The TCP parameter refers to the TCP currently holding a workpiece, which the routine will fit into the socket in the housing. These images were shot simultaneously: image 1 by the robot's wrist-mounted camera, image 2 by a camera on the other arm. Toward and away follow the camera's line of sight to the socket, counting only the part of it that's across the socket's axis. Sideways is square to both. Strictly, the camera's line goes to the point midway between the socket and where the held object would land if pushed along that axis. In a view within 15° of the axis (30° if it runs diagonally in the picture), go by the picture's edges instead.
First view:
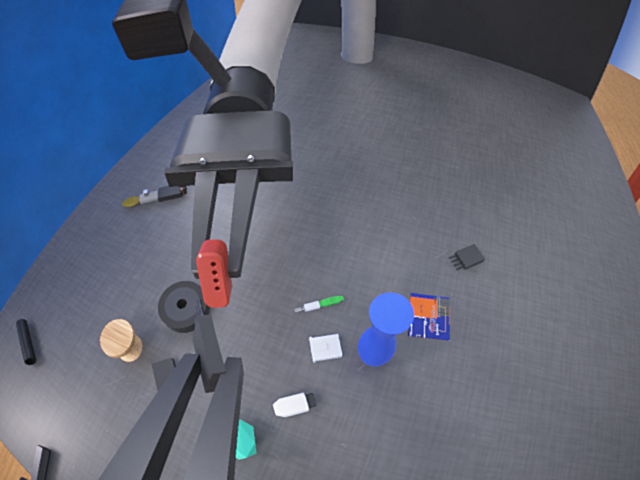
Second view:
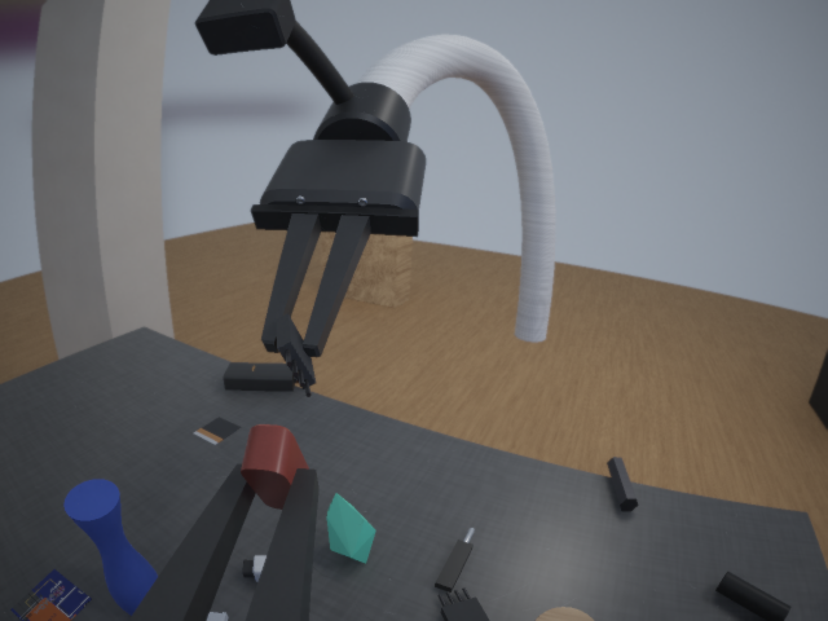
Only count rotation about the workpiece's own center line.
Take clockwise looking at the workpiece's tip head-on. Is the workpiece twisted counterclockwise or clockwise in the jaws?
counterclockwise
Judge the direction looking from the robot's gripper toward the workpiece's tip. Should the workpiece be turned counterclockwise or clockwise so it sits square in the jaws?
counterclockwise
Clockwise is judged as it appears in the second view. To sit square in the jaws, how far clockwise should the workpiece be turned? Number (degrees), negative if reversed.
24
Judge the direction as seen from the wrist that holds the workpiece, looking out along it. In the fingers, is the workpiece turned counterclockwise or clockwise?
clockwise
